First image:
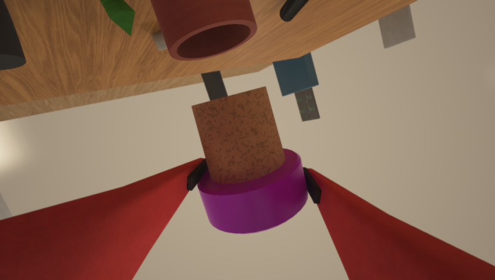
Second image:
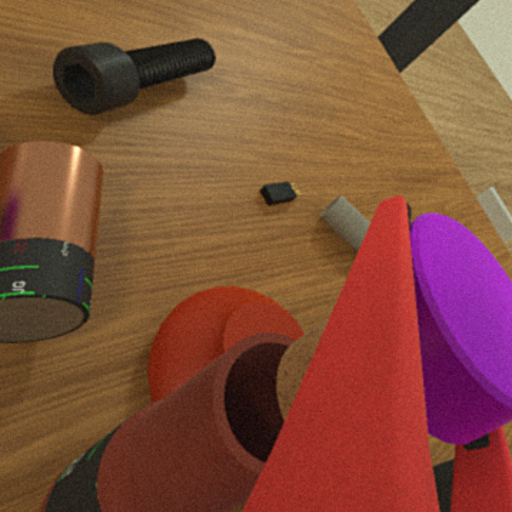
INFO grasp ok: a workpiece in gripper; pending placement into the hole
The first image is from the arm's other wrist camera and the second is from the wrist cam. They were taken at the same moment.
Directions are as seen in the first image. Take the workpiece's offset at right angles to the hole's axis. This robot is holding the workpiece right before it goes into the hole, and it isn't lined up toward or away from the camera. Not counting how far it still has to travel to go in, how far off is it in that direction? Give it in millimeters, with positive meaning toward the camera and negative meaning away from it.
+8.1 mm
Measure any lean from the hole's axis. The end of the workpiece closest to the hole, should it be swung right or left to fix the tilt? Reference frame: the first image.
It should be swung left.
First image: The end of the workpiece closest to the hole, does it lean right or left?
It leans right.
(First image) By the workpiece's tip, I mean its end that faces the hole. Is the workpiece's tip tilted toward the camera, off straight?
Yes.
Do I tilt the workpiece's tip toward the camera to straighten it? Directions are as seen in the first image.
No.
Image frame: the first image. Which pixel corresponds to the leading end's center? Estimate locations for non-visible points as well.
[228, 96]
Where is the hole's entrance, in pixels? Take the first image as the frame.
[214, 43]
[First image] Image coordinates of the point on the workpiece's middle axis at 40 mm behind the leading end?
[255, 194]
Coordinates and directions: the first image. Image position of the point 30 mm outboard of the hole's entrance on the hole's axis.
[238, 117]
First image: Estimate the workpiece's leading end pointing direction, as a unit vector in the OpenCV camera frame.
[-0.25, -0.94, -0.21]
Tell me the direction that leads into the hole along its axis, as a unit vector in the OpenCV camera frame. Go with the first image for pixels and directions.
[-0.30, -0.94, -0.14]
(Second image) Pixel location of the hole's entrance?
[278, 399]
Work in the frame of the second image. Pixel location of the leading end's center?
[327, 396]
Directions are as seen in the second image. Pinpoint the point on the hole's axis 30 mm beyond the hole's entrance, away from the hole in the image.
[359, 347]
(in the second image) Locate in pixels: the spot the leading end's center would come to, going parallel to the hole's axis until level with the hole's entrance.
[269, 432]
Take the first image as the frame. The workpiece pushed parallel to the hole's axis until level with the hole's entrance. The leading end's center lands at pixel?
[209, 36]
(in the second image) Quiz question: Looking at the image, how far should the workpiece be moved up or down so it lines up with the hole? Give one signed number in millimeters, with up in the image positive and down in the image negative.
+5.3 mm
